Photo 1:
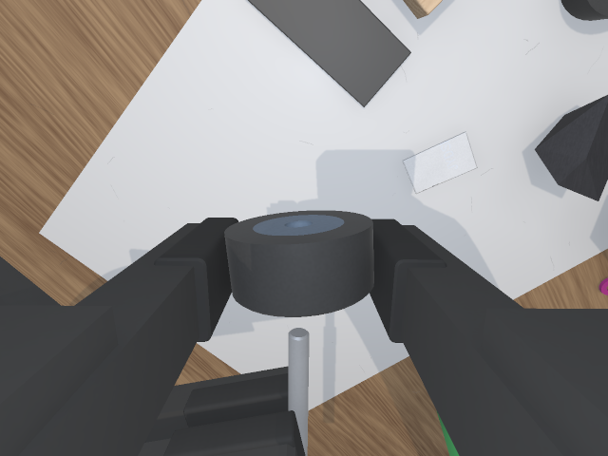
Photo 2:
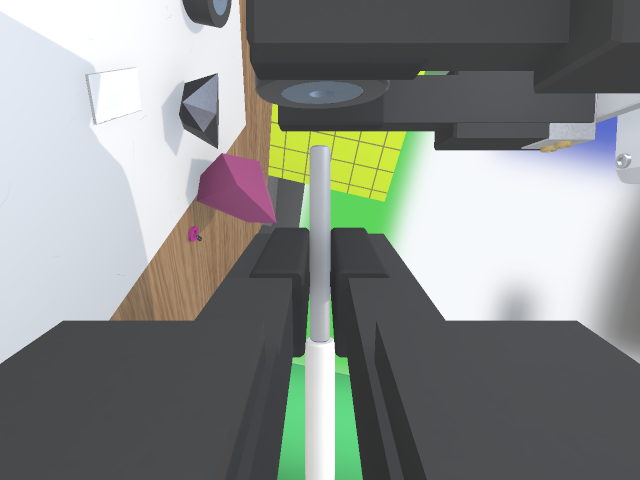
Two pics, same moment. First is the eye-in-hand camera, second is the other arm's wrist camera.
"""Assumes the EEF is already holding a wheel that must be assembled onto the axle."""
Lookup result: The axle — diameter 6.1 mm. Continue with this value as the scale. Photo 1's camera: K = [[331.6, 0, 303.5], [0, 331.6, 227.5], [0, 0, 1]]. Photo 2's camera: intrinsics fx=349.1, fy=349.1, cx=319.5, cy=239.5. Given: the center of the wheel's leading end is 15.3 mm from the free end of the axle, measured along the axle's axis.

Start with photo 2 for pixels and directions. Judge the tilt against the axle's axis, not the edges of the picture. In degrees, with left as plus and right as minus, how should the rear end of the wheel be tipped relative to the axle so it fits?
-2°
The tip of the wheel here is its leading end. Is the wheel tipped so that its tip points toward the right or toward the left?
Its tip points toward the right.
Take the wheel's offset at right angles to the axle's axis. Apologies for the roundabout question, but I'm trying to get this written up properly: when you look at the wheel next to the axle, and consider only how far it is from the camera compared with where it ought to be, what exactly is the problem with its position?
It's too far from the camera
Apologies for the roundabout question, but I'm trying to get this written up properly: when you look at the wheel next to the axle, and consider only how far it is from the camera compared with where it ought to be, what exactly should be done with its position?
Move it closer to the camera
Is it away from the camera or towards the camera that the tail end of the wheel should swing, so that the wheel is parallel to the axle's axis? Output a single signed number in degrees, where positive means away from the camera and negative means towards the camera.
5
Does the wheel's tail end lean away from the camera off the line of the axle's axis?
no
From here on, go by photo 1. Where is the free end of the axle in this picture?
(298, 332)
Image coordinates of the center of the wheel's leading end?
(303, 284)
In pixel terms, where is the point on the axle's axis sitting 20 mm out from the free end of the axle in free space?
(299, 267)
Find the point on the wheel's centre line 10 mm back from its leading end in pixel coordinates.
(300, 249)
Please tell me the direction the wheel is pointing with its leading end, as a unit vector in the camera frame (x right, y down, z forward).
[0.07, 0.97, 0.23]
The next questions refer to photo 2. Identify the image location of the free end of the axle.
(320, 146)
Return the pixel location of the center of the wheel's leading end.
(322, 94)
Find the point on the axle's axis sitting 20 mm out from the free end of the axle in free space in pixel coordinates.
(320, 75)
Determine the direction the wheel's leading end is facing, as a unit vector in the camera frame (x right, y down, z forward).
[0.03, 0.99, 0.14]
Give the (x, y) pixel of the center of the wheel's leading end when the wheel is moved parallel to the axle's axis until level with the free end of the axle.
(322, 147)
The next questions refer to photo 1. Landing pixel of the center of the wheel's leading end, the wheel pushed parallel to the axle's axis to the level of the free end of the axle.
(302, 333)
